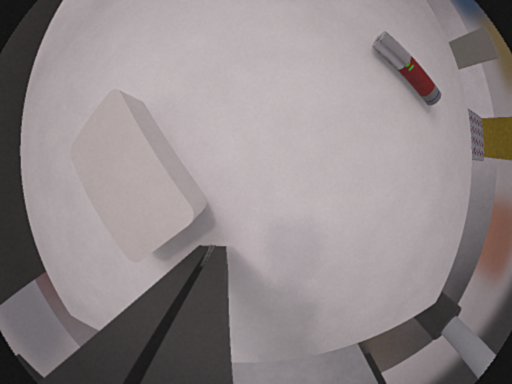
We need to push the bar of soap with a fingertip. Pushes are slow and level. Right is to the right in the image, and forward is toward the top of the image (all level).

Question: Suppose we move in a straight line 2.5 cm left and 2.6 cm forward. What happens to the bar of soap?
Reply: It slides along with almost no turn.
